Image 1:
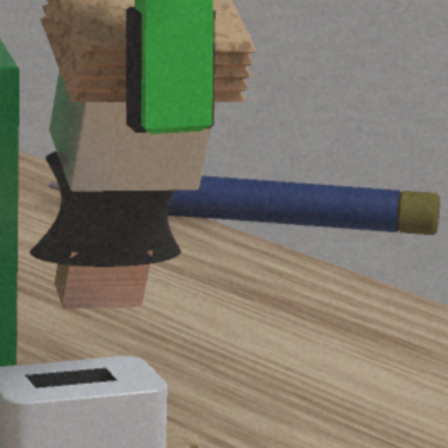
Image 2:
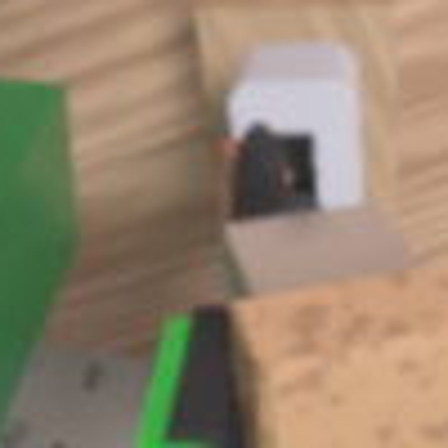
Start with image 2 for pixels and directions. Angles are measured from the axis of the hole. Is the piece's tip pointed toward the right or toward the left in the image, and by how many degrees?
Toward the left, 19.2°
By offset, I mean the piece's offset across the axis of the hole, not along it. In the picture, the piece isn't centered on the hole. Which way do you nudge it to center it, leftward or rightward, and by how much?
Rightward, 8.3 mm
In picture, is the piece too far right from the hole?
No
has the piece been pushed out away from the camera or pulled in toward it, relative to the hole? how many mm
pulled in toward the camera, 5.8 mm
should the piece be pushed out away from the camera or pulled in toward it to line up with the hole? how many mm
pushed out away from the camera, 5.8 mm
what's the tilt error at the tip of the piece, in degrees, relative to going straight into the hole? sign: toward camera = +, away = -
-6.8°
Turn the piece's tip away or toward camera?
toward
